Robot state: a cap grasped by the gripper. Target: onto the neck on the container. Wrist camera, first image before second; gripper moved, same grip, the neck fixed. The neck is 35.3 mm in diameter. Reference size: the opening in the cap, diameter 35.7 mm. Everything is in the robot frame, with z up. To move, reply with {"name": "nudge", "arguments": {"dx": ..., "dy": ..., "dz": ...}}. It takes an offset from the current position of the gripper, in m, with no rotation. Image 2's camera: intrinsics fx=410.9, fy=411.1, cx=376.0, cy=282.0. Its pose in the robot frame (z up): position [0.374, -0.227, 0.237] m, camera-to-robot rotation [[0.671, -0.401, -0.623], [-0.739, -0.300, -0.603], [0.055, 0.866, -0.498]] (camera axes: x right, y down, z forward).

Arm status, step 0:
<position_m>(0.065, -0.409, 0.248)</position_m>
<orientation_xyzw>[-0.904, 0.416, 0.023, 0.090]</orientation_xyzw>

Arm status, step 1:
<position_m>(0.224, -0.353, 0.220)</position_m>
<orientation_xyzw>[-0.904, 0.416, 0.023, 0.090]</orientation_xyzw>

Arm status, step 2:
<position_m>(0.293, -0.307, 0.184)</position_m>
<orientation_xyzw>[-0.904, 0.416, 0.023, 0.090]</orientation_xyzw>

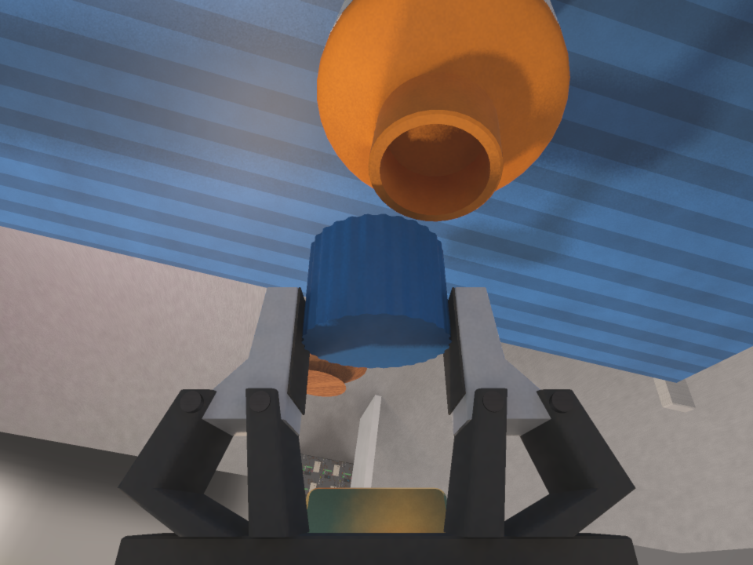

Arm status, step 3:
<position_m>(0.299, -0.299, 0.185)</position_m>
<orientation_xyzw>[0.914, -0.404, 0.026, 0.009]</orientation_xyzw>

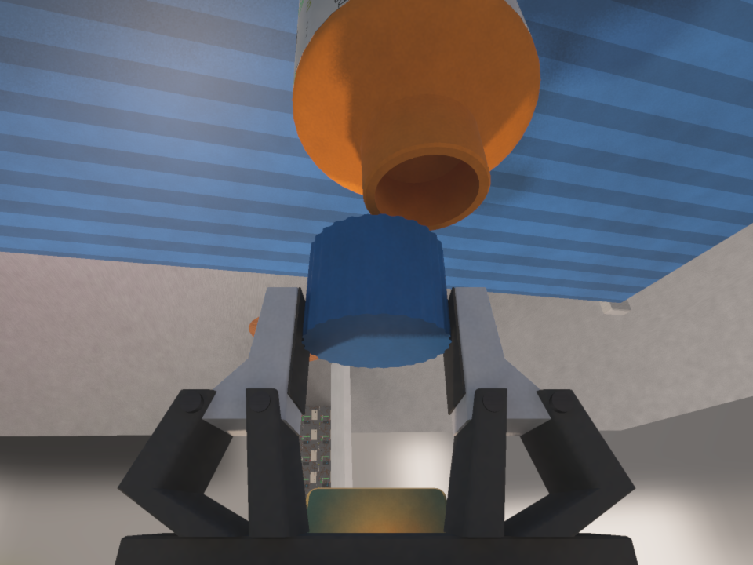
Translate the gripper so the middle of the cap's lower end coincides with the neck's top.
{"name": "nudge", "arguments": {"dx": 0.022, "dy": 0.001, "dz": -0.008}}

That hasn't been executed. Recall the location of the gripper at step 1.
(0.224, -0.353, 0.220)

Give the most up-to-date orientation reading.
[0.914, -0.404, 0.026, 0.009]

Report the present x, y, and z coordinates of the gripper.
(0.299, -0.299, 0.185)
